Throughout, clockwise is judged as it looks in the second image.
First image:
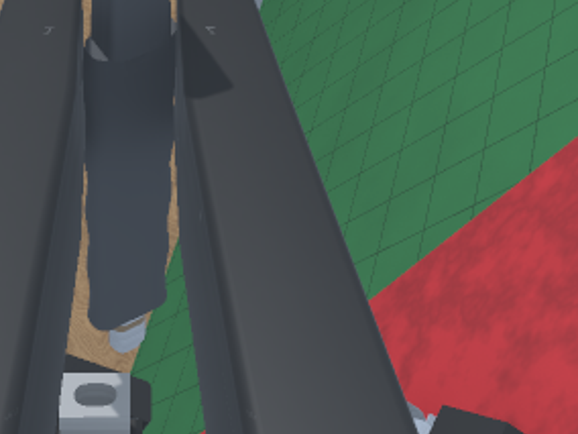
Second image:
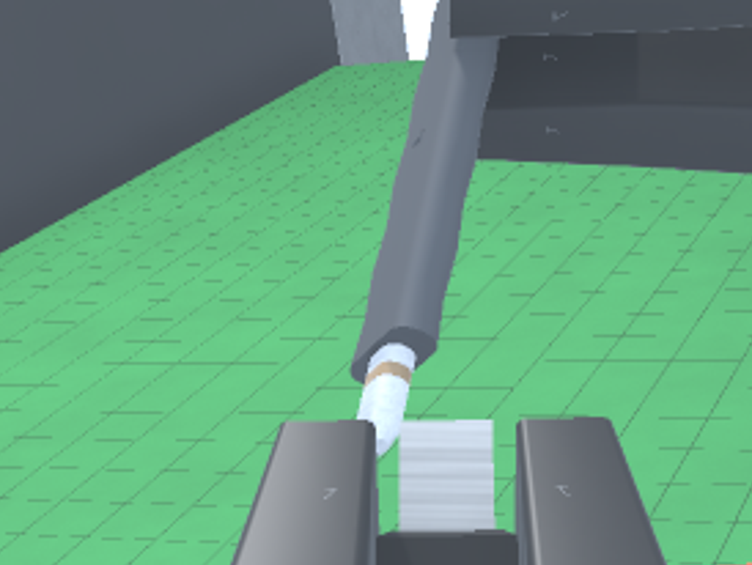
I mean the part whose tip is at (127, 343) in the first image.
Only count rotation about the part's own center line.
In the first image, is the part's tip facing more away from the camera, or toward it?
Away
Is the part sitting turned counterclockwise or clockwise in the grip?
Clockwise
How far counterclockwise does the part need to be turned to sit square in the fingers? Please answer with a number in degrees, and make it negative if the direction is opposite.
30
